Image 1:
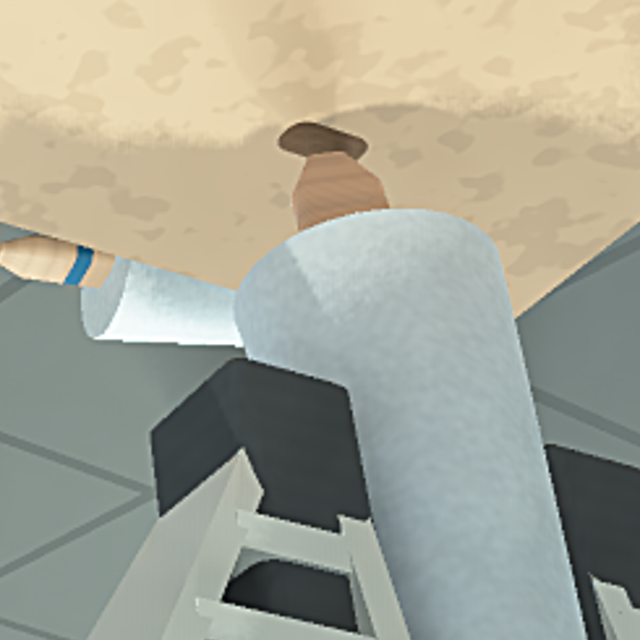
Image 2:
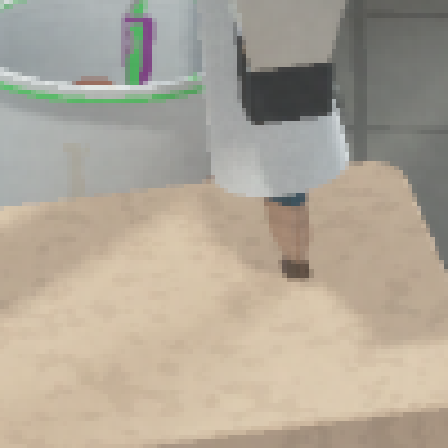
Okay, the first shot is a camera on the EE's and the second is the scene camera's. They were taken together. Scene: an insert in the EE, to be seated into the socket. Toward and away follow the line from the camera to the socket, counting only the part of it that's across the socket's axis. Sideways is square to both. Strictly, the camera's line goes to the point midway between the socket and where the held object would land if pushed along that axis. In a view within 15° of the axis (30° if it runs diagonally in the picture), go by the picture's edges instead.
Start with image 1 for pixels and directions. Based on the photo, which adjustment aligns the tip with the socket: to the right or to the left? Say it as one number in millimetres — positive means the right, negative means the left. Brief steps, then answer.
Tip at (326, 159), socket at (322, 144)
Gap along the axis ≈ 1.3 mm
Pushed straight in, it lands at (323, 144)
Its miss has a component of 0.1 px to the right
Scale that way ≈ 15.34 px/mm
Offset = 0.1 / 15.34 = 0.0 mm
Final answer: 0.0
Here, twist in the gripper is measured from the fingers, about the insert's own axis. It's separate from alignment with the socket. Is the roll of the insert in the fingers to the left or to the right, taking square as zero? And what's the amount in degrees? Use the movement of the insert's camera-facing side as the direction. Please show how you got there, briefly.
Across its tip, its midline runs from (306, 161) to (345, 156)
Square in the fingers, that would run from (310, 154) to (341, 164)
So it's rolled about 32° to the left
Final answer: 32° left
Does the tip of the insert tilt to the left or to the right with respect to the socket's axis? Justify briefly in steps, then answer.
Tip at (326, 159)
30 mm back along its center line: (435, 524)
If it were straight, that would be at (403, 547)
The difference has a component of 36.1 px to the right
At about 17.97 px/mm, that's 36.1 / 17.97 = 2.0 mm
Its rear end leans asin(2.0 / 30) = 4° that way, so its tip points to the left
Final answer: left
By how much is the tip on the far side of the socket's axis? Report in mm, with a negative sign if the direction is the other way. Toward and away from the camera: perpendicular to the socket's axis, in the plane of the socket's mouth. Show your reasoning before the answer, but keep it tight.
Image 1: tip at (326, 159), socket at (322, 144)
Image 2: tip at (294, 257), socket at (295, 267)
Let g be the gap along the axis, d the offset away from image 1's camera, and s the offset to the right in image 1
s ≈ 0.0 mm
In image 1 it looks 1.0 mm out along the axis: 0.77 g + 0.64 d = 1.0
In image 2 it looks 0.0 mm across the axis (right is positive): 0.64 d - 0.77 s = 0.0
Solving: g = 1.3 mm, d = 0.0 mm
Final answer: 0.0
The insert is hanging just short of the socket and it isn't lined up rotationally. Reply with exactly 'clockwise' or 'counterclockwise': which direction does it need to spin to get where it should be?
clockwise
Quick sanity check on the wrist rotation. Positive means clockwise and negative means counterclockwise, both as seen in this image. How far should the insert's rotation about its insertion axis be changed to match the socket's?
32°
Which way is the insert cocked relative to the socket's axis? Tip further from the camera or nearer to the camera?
further
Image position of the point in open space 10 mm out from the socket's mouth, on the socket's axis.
(346, 260)
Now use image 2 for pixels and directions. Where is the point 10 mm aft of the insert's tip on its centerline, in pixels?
(282, 180)
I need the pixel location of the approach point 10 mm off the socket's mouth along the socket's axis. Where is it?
(291, 189)
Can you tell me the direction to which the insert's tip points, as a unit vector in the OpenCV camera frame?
[0.18, 0.79, 0.59]
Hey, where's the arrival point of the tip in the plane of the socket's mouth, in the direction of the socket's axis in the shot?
(295, 267)
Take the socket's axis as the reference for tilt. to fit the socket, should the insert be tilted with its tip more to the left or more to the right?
left
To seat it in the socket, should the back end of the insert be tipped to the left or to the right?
right
